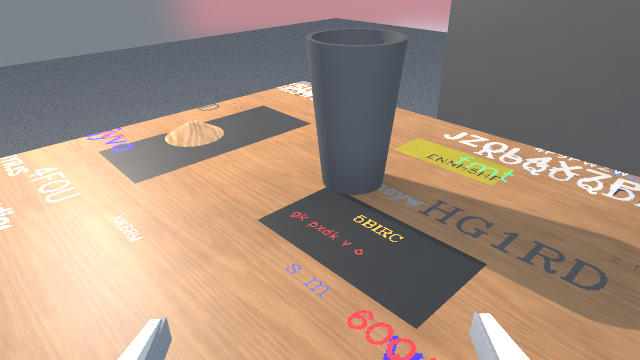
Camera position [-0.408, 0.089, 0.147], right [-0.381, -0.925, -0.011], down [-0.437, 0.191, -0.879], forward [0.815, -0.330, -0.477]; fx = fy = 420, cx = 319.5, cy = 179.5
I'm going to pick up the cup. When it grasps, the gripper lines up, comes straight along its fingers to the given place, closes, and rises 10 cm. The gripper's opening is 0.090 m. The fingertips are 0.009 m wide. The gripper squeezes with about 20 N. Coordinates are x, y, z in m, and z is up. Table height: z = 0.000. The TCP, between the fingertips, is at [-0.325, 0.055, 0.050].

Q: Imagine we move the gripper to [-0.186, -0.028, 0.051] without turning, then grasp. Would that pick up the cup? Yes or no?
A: No

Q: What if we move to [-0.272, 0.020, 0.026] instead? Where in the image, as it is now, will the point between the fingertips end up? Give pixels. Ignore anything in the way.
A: [347, 255]

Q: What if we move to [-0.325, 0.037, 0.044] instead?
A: [373, 319]

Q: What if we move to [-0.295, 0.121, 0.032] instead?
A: [100, 357]
